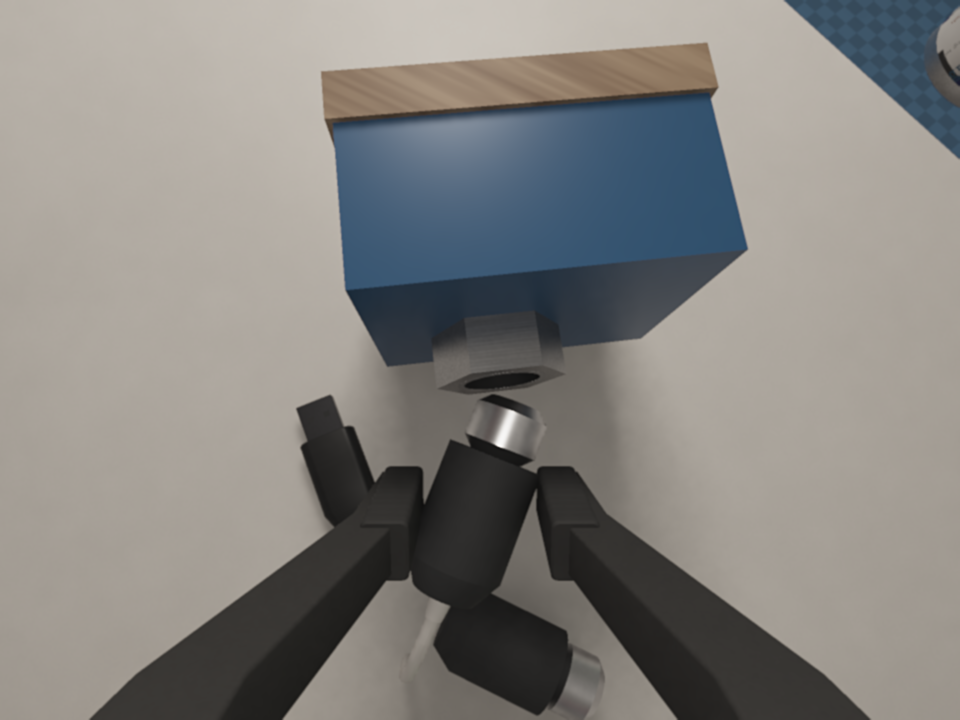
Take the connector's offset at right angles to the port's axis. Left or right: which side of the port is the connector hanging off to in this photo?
right
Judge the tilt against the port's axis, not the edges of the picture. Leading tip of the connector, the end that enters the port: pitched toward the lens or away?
Toward the lens
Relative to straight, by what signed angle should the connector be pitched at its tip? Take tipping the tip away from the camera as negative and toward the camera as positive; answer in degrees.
-2°
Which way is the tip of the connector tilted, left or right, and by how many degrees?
Right, 29 degrees
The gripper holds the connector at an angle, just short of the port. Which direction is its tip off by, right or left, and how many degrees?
Right, 29 degrees
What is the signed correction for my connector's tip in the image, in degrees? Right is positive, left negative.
-29°
